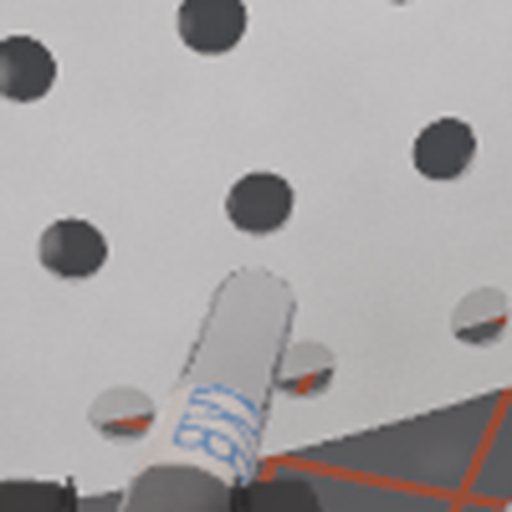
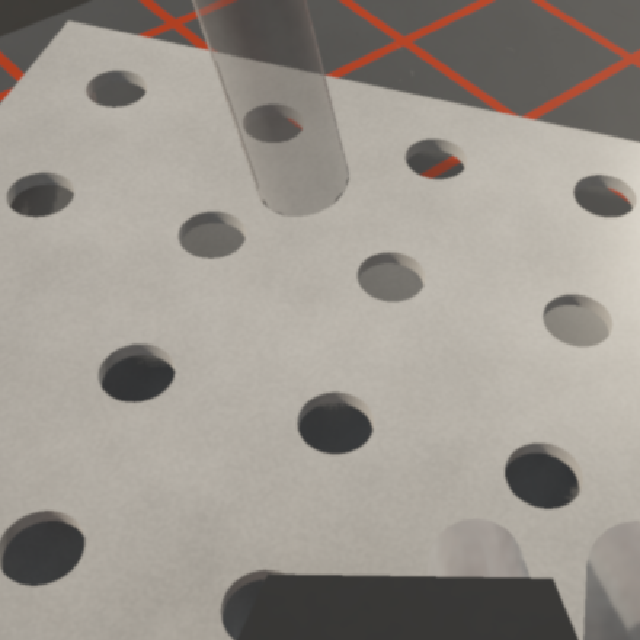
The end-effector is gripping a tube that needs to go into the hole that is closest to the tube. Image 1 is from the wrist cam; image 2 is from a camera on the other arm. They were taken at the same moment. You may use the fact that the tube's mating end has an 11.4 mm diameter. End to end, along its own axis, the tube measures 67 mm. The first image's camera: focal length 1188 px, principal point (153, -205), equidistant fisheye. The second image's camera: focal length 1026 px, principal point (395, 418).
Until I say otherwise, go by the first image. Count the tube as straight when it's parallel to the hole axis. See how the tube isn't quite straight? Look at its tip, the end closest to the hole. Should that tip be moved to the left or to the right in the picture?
Left

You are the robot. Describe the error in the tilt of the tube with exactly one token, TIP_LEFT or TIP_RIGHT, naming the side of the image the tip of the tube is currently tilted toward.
TIP_RIGHT

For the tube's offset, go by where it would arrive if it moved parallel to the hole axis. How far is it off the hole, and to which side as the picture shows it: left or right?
4.6 mm to the left

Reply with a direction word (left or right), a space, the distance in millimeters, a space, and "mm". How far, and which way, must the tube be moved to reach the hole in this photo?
right 4.6 mm
